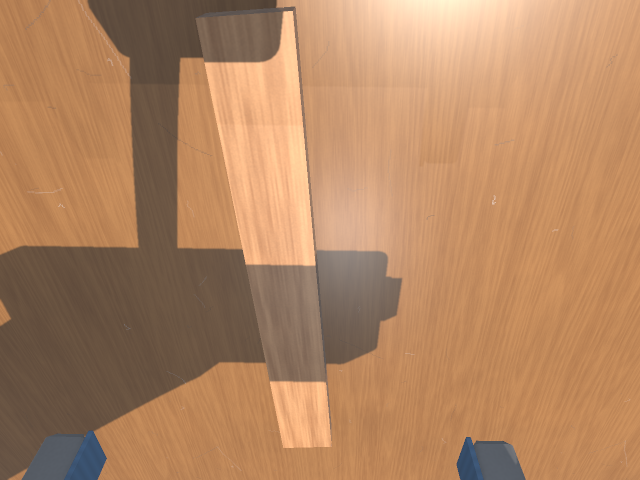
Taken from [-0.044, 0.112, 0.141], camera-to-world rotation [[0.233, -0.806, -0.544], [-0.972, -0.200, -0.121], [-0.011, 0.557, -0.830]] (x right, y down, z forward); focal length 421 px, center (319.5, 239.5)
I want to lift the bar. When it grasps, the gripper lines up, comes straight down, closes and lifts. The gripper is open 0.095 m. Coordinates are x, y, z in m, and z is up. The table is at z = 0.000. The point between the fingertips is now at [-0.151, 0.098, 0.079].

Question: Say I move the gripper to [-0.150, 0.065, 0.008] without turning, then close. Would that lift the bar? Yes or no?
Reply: No

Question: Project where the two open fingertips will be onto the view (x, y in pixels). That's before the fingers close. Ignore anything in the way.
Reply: [259, 289] and [489, 292]

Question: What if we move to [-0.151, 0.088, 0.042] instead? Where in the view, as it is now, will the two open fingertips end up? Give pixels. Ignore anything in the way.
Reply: [178, 344] and [458, 349]

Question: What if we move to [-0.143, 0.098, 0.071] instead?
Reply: [112, 400] and [465, 406]

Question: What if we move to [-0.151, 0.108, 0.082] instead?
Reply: [53, 450] and [425, 456]

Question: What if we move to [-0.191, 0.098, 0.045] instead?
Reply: [144, 417] and [393, 421]

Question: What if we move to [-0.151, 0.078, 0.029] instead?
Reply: [215, 320] and [472, 324]

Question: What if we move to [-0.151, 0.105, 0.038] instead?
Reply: [131, 326] and [408, 331]
